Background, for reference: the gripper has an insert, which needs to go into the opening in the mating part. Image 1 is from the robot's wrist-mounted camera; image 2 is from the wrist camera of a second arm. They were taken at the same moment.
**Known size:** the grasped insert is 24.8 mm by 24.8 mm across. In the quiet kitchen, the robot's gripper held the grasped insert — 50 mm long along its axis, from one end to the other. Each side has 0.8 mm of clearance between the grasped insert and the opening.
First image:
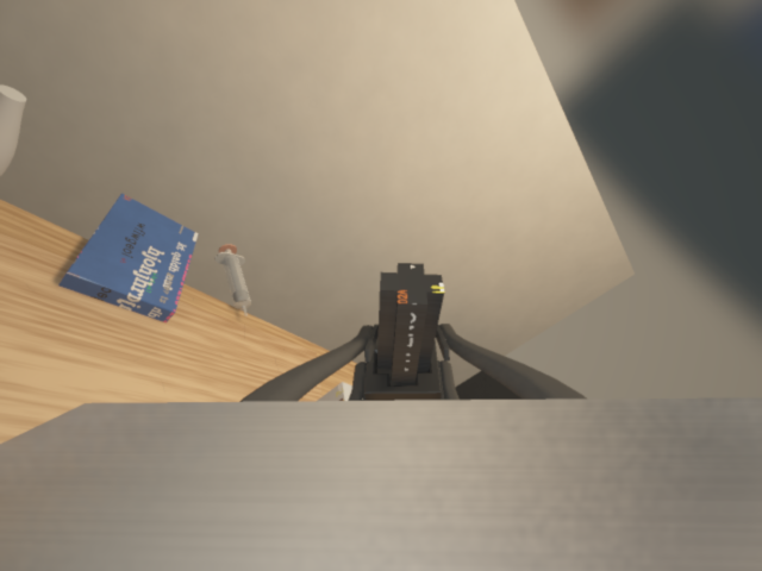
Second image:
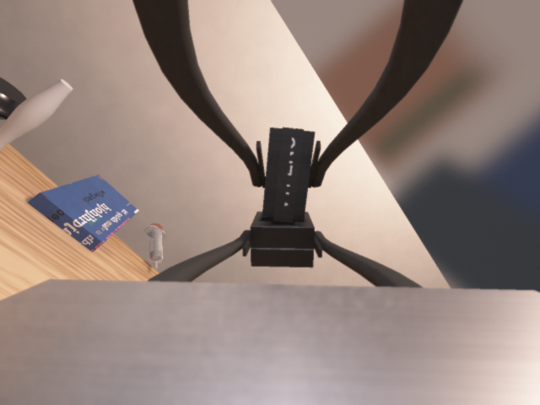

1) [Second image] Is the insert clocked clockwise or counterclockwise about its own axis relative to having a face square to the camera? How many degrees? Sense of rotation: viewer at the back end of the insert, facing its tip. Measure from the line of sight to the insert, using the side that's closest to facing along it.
1.6° counterclockwise
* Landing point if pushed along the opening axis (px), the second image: [282, 218]
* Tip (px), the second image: [282, 215]
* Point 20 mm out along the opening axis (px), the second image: [282, 185]
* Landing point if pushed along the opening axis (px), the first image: [402, 362]
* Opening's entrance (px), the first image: [402, 361]
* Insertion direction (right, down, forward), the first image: [0.06, 0.76, 0.65]
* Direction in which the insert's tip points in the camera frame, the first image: [-0.03, 0.76, 0.65]
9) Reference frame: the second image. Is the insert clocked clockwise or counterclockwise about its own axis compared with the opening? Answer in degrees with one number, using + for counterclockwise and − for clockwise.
0.0
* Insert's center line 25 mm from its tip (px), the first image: [406, 325]
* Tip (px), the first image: [402, 360]
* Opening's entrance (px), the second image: [282, 218]
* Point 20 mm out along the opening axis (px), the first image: [401, 334]
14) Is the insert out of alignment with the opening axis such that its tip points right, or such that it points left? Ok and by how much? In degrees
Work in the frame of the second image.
5.4° left
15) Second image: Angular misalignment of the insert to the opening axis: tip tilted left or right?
Left
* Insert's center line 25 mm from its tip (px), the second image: [287, 175]
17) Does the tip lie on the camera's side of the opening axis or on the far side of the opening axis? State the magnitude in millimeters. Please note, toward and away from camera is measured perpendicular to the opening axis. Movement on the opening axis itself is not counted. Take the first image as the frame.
0.7 mm to the camera's side
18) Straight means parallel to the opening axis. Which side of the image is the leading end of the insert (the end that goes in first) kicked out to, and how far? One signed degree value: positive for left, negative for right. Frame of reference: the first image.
5.4°
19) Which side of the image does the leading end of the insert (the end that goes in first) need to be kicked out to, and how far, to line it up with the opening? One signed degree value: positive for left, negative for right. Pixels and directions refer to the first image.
-5.4°
